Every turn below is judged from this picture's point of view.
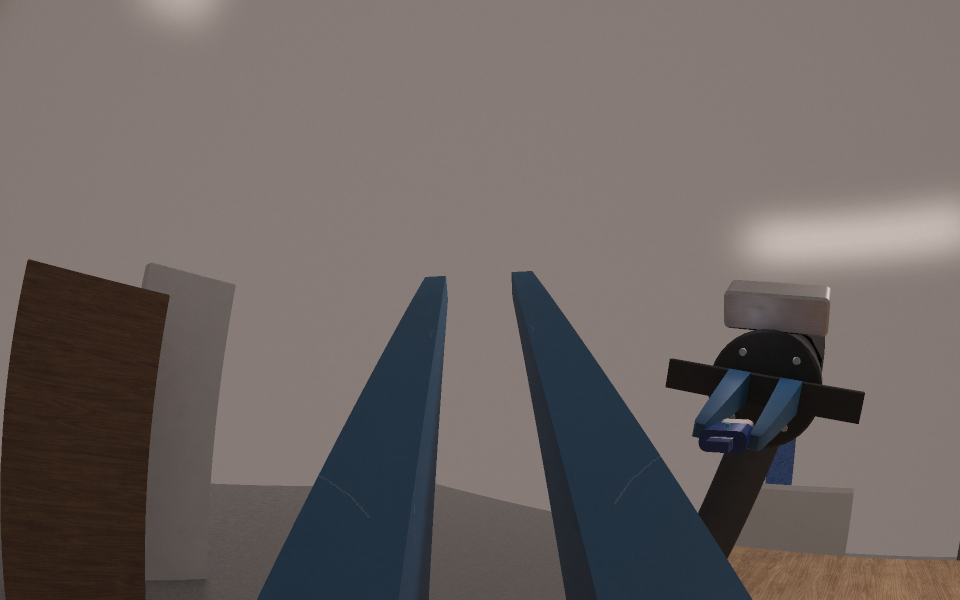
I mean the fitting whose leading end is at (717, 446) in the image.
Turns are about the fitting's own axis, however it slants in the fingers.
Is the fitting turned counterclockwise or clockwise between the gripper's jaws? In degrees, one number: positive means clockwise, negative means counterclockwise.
-9
